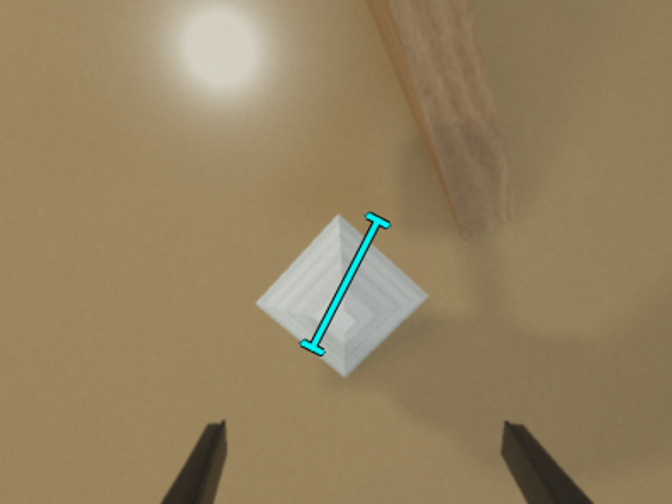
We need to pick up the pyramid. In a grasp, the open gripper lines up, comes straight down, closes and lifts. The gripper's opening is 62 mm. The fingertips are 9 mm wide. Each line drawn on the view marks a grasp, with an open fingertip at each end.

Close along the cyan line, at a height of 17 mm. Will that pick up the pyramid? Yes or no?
No
